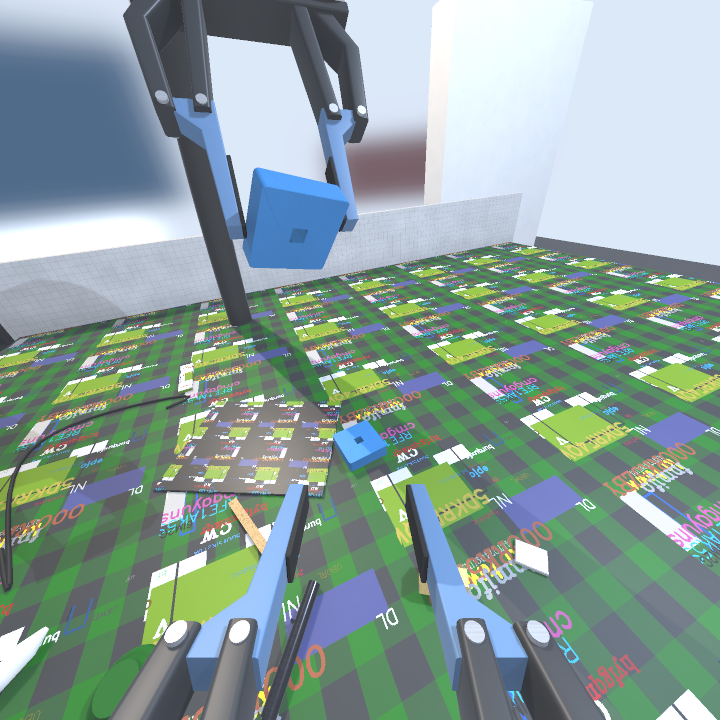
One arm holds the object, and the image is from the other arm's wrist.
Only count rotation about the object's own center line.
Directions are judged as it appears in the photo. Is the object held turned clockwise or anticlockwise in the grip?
Clockwise

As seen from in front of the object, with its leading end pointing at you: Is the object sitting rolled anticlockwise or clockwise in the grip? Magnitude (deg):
Clockwise, 16°

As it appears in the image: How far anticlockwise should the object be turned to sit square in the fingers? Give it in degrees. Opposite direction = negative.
16
